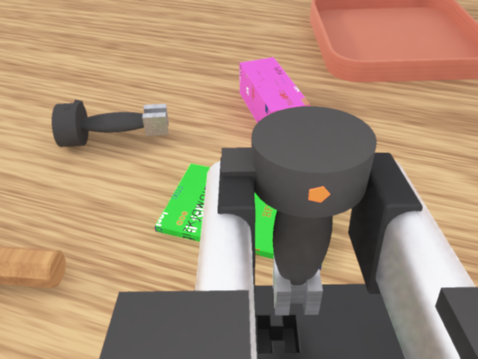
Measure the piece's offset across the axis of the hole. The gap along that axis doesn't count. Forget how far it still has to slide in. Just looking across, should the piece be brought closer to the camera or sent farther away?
closer

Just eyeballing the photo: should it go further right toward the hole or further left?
It should go further left.

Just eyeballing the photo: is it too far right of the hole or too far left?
It's too far right.

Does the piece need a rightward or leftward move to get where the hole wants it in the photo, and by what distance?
Leftward, 4.0 mm
